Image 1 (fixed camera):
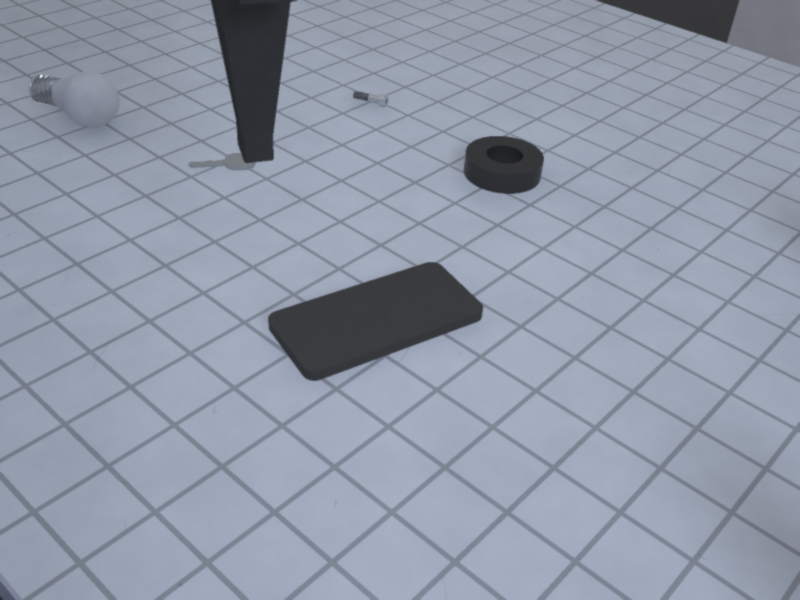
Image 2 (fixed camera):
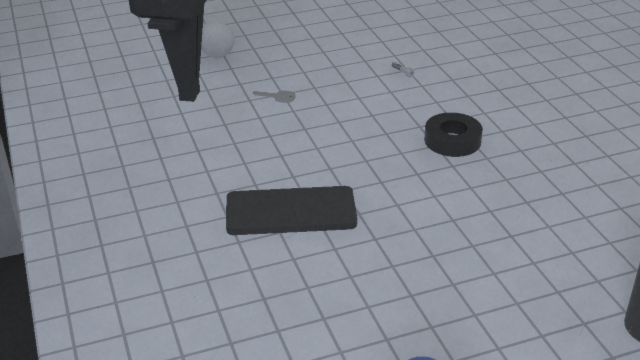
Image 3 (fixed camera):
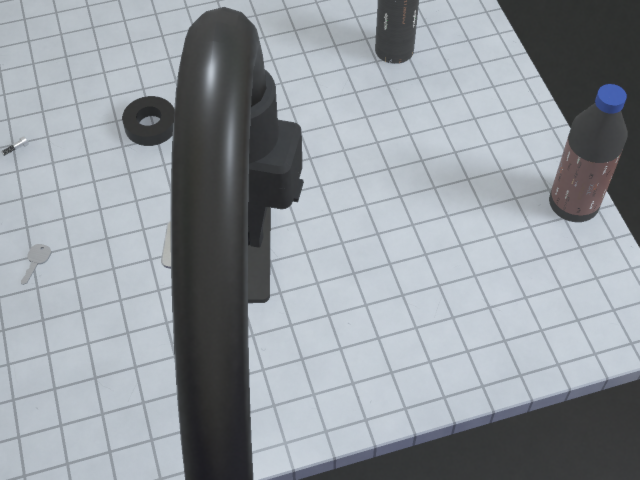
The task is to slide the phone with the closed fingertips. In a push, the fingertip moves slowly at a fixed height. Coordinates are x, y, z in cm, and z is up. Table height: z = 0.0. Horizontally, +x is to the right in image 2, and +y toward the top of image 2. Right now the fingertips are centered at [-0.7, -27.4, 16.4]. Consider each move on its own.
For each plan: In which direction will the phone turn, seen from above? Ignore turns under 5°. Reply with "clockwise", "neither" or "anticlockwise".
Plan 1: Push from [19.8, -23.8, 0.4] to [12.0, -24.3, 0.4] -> neither
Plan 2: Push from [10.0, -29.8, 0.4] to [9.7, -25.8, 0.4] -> anticlockwise
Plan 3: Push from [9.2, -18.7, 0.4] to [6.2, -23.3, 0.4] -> anticlockwise
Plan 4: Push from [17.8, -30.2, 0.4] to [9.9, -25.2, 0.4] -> anticlockwise
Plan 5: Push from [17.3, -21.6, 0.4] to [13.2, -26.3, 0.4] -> clockwise
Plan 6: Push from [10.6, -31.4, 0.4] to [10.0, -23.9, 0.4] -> anticlockwise
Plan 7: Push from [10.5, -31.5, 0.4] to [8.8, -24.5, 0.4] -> anticlockwise
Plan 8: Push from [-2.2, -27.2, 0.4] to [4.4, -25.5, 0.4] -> neither
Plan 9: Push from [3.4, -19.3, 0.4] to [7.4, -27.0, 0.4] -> anticlockwise
